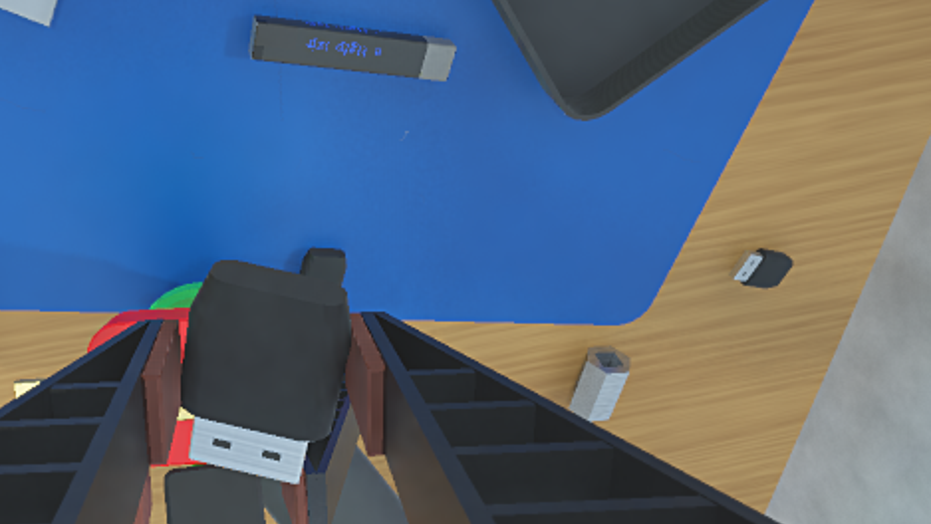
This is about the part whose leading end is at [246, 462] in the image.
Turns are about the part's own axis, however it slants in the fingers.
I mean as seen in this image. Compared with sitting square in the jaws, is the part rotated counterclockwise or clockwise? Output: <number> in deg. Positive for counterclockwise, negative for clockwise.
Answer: -12
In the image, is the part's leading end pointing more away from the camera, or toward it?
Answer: away
